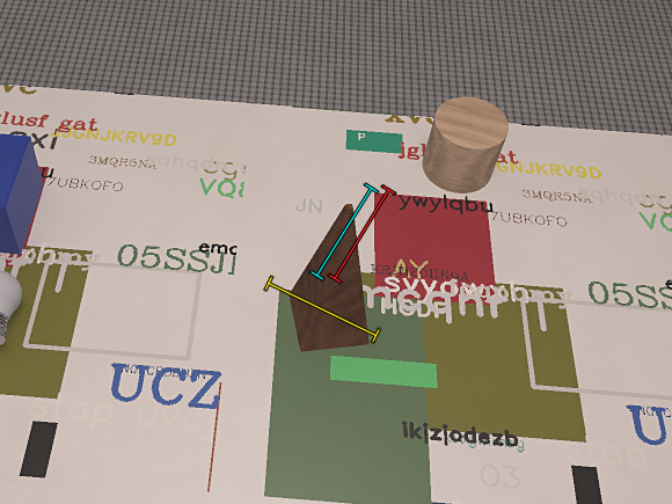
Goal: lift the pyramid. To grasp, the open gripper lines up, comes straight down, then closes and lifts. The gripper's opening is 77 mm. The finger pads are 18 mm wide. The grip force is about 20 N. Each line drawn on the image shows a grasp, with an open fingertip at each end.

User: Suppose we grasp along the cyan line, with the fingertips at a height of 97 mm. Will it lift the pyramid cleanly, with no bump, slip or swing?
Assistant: Yes.
